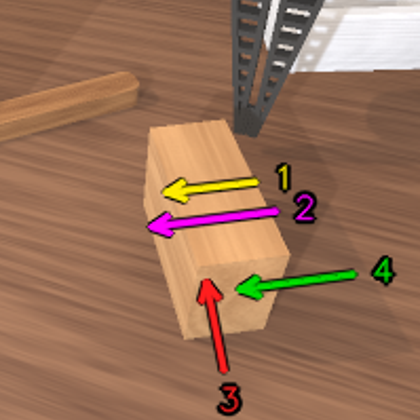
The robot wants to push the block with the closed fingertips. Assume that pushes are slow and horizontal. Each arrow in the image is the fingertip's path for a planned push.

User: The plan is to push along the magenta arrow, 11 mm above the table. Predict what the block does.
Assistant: It slides, and turns counterclockwise by about 55° (seen from above).

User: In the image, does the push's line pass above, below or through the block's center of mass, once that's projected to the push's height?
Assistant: Above it

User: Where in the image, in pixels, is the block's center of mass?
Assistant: (205, 225)

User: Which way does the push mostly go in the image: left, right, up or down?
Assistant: left

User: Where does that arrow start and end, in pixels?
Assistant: From (275, 211) to (152, 226)
